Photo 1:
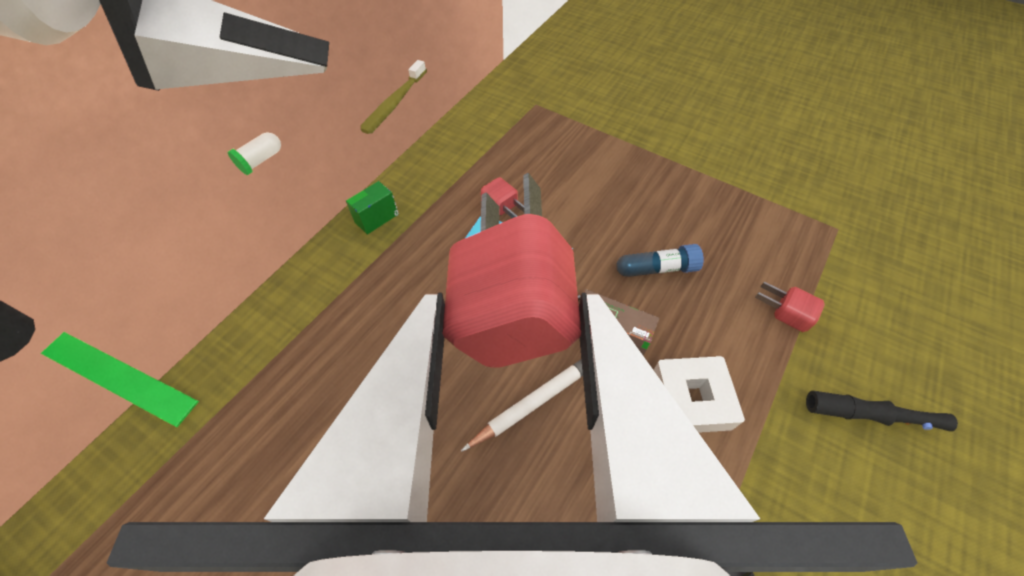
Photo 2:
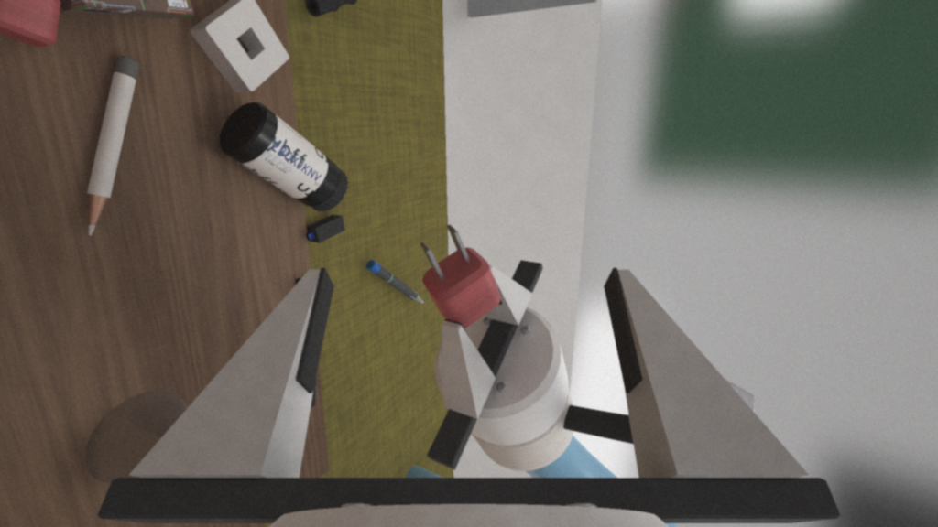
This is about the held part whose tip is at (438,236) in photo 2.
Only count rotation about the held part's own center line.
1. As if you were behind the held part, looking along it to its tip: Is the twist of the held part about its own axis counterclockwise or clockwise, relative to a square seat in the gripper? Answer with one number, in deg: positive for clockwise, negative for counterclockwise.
-32
